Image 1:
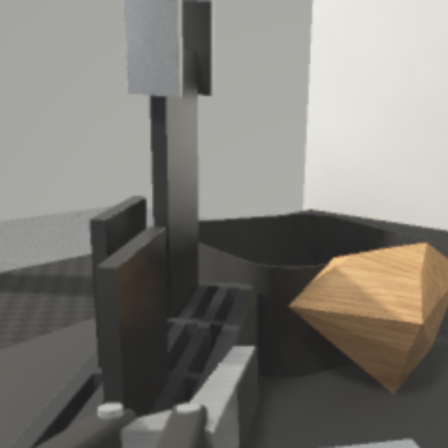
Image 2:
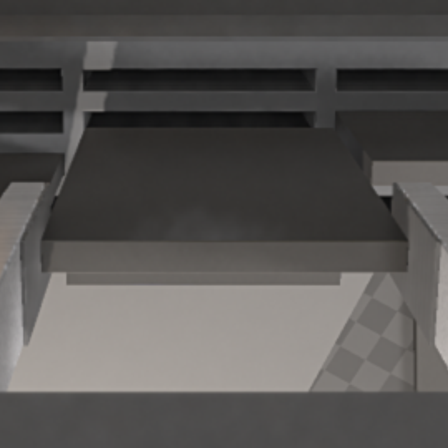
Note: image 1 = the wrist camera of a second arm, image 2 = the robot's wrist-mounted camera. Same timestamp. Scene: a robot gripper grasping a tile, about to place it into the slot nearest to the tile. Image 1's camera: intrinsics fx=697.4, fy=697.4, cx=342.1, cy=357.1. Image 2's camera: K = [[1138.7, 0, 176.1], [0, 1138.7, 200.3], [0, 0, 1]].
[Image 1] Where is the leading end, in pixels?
(179, 296)

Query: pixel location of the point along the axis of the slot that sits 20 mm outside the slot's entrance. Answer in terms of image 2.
(200, 139)

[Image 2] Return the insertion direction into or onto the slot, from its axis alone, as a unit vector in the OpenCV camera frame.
[0.00, -0.26, 0.97]

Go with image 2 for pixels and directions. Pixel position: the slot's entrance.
(199, 122)

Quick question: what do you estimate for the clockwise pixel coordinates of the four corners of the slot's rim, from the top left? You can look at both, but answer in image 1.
(186, 322), (199, 322), (172, 371), (157, 370)

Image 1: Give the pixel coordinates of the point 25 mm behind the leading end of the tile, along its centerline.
(178, 233)

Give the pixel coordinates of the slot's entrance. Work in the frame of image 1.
(180, 344)

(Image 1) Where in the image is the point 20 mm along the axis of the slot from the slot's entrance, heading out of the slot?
(179, 297)

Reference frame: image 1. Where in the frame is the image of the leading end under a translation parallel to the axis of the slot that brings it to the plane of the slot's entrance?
(180, 346)

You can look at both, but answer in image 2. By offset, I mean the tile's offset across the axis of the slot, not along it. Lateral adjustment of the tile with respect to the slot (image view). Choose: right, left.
Left

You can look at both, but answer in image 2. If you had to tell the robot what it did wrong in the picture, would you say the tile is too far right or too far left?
I'd say it's too far right.

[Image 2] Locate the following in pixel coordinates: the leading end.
(208, 138)

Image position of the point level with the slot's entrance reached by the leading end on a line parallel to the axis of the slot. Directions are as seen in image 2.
(206, 121)

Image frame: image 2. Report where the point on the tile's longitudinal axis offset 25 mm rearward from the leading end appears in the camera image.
(212, 162)

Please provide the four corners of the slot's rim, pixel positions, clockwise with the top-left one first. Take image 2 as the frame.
(83, 111), (315, 111), (314, 133), (83, 133)

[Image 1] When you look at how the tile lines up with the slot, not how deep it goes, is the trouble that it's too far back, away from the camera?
No
